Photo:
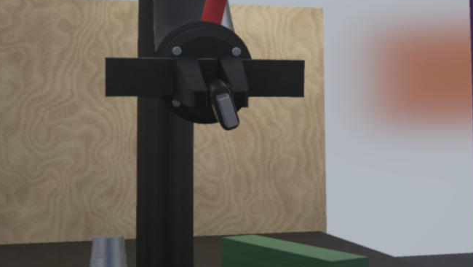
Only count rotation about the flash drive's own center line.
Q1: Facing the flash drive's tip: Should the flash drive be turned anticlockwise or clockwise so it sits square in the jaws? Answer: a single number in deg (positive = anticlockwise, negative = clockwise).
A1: -19
